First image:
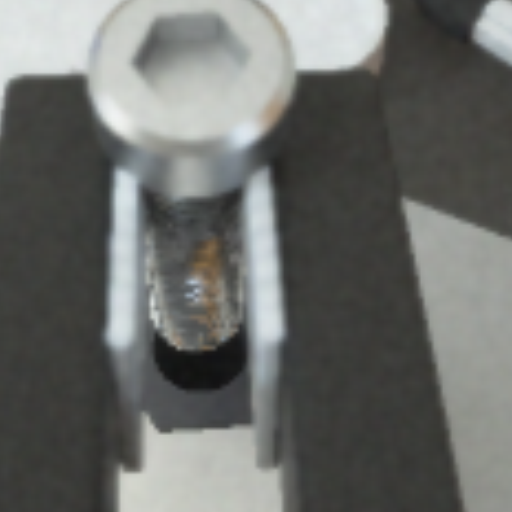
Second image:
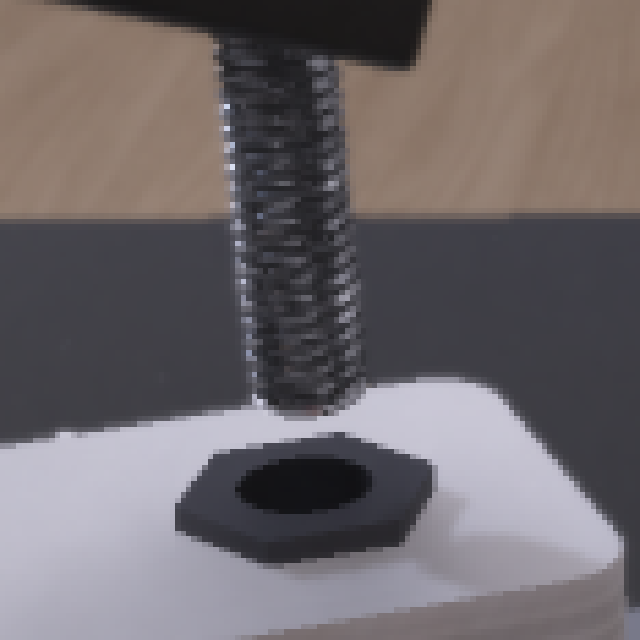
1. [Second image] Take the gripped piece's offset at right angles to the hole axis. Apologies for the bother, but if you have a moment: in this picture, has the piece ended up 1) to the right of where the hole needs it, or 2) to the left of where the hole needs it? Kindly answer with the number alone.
1

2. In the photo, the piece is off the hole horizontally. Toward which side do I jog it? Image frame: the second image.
The left side

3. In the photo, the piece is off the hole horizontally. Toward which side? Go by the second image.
The right side

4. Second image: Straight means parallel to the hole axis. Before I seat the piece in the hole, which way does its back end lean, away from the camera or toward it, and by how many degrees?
Toward the camera, by 4 degrees.

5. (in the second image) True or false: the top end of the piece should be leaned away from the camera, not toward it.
True

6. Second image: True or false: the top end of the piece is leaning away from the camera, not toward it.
False

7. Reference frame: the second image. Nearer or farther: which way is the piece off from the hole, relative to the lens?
Farther
